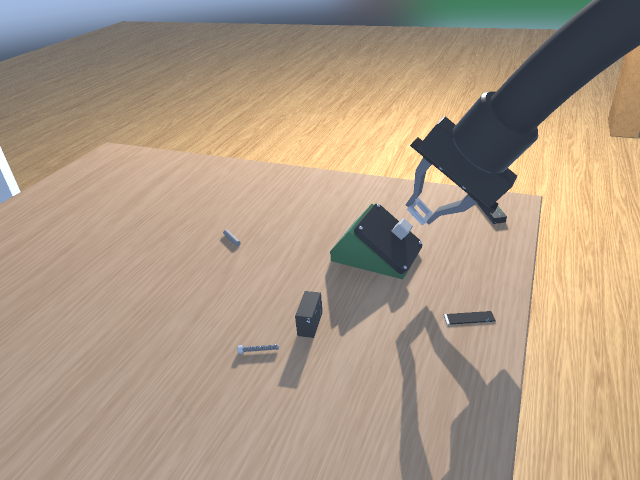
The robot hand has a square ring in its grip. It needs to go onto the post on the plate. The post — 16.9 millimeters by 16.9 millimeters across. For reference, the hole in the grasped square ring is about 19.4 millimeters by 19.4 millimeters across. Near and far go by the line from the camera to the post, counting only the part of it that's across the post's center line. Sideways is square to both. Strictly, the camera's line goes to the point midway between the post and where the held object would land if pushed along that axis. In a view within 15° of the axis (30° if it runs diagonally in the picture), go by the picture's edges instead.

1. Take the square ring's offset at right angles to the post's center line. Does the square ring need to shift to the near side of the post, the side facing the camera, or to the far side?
near

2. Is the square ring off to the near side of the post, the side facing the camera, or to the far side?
far
